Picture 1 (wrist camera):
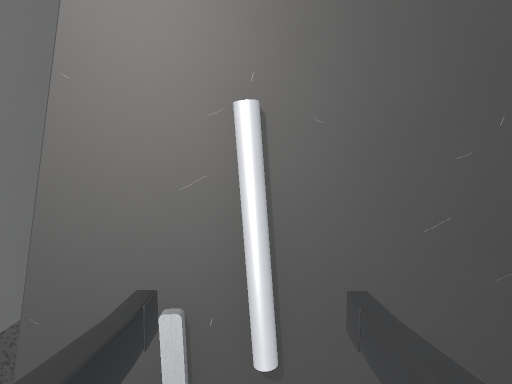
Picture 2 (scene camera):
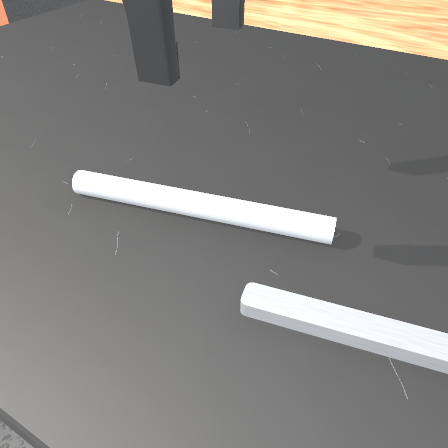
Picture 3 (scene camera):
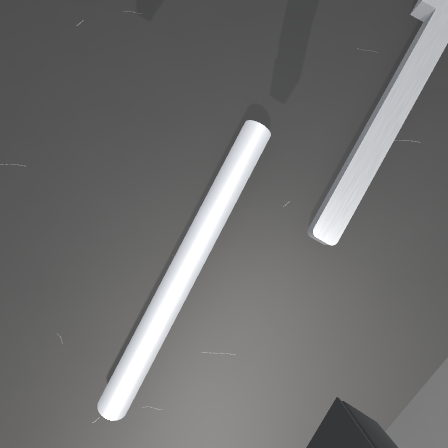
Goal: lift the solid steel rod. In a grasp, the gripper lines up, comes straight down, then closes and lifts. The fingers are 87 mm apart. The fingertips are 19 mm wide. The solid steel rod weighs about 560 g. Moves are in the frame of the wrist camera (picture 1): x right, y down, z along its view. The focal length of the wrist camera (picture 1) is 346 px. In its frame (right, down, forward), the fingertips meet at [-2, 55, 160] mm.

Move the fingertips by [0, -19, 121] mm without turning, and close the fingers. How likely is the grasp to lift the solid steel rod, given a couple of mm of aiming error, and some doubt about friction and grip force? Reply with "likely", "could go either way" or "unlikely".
could go either way

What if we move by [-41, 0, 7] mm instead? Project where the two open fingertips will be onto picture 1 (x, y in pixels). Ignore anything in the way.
[76, 305] and [257, 306]

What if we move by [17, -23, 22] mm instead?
[201, 251] and [367, 252]

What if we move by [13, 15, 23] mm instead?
[195, 323] and [360, 324]

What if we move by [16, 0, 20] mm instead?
[198, 296] and [365, 297]
